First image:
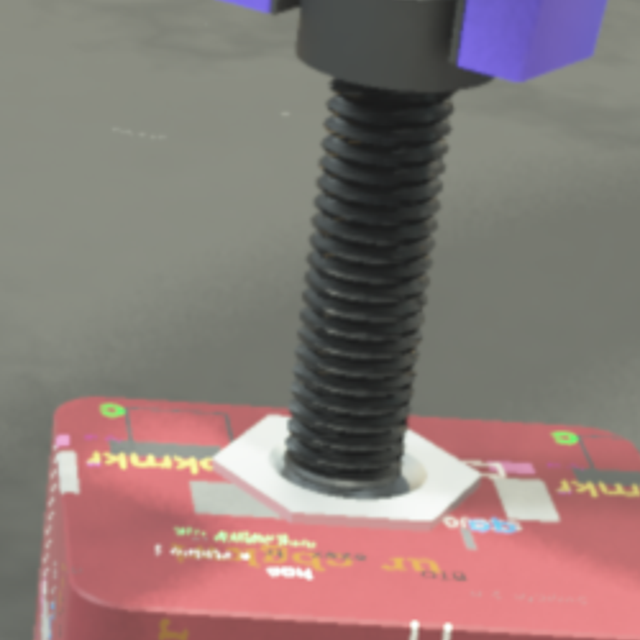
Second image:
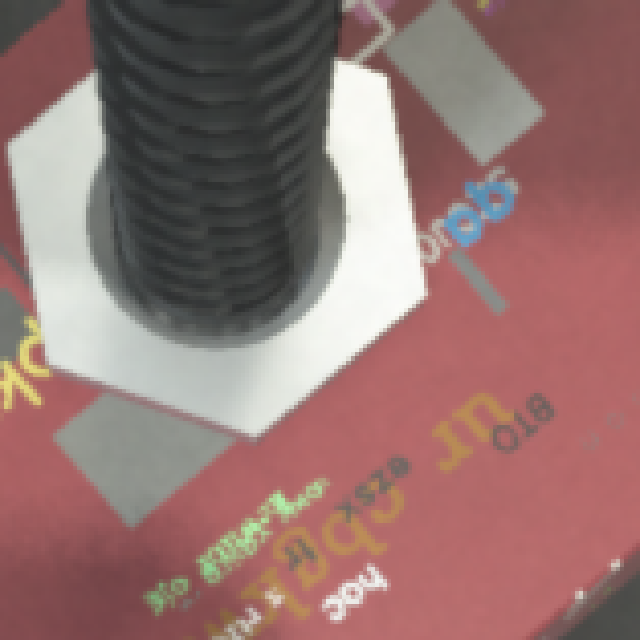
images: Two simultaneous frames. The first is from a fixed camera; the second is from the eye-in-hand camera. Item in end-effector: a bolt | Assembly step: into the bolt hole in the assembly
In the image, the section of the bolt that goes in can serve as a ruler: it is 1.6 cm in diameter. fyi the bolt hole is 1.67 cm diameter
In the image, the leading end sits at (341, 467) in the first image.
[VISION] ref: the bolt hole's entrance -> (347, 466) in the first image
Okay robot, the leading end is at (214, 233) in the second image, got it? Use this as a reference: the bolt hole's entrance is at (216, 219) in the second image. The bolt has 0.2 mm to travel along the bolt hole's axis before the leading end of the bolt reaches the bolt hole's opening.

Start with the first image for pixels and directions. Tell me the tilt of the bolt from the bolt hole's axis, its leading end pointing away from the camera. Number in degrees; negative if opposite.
0.0
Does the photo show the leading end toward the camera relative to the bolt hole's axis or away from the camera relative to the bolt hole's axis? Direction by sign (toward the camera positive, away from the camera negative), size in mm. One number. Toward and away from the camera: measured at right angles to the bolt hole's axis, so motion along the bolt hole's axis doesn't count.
1
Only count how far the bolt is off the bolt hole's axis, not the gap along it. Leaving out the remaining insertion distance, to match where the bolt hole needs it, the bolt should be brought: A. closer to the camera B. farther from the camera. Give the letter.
B
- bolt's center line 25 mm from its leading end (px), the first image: (365, 288)
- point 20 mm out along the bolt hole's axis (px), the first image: (366, 323)
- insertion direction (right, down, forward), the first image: [-0.06, 0.91, 0.41]
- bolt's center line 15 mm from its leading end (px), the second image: (214, 102)
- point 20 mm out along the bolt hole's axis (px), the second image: (216, 31)
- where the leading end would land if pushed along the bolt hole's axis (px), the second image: (214, 234)
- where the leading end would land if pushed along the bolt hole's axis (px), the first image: (341, 468)
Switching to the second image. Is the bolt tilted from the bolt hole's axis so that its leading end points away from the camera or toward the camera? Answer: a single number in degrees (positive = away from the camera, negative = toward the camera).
-0.1
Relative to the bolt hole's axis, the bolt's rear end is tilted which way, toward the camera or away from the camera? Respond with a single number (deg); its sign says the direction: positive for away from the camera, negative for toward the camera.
0.1
